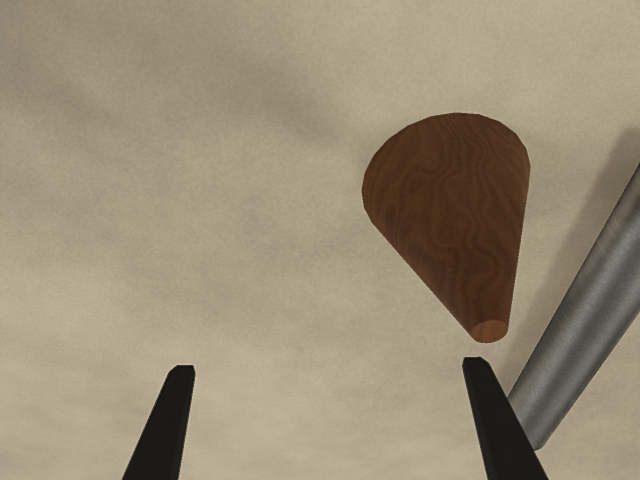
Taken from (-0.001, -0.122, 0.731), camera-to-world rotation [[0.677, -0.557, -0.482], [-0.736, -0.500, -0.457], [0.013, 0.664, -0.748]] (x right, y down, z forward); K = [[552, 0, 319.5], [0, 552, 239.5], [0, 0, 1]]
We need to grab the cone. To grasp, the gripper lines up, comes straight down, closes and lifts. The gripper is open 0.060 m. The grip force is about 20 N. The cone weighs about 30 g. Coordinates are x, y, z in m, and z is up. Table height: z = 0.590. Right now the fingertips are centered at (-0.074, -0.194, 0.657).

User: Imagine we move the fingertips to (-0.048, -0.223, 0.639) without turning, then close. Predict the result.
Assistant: It's held firmly, and lifts cleanly.

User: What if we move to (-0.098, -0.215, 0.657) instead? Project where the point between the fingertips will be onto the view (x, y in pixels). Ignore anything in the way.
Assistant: (325, 438)

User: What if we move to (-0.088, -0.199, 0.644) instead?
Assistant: (303, 353)
